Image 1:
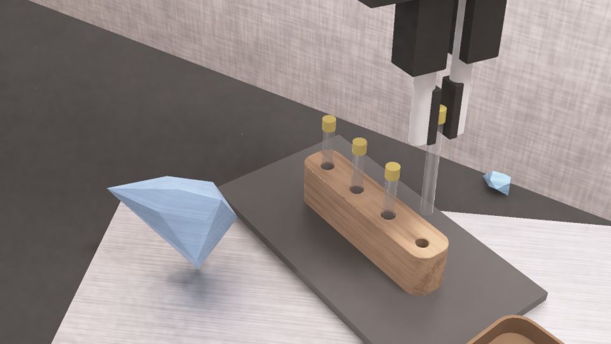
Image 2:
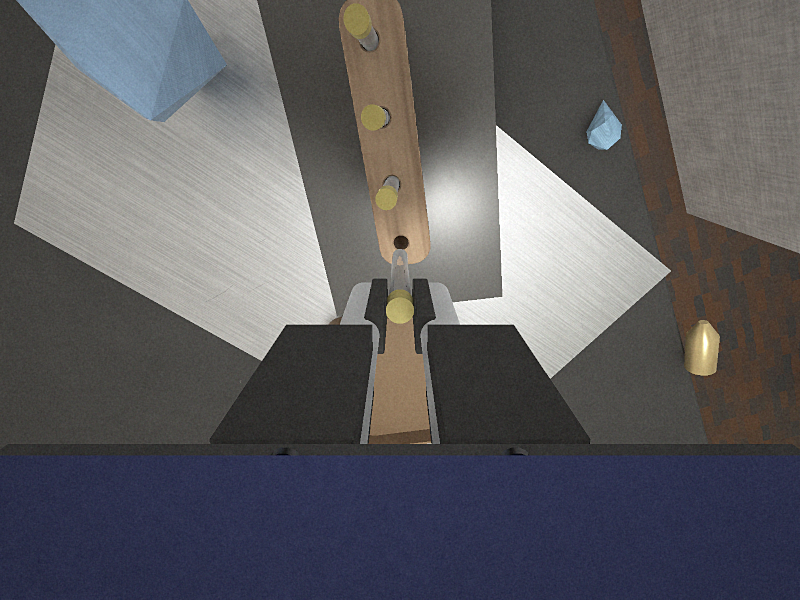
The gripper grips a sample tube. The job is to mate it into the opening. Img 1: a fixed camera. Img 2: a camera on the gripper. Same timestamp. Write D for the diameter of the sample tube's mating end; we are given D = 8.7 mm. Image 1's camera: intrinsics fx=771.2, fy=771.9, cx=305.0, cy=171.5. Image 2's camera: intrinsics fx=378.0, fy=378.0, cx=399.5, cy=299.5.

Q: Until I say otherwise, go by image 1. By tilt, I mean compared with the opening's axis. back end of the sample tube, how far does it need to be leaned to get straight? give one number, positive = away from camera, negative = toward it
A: -5°
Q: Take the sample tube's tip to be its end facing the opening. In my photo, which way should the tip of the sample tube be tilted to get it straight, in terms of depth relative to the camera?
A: Away from the camera
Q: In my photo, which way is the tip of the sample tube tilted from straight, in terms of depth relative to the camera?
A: Toward the camera
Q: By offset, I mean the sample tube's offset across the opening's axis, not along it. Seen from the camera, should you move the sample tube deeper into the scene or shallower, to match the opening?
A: Shallower
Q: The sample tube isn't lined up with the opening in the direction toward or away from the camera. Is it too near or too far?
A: Too far
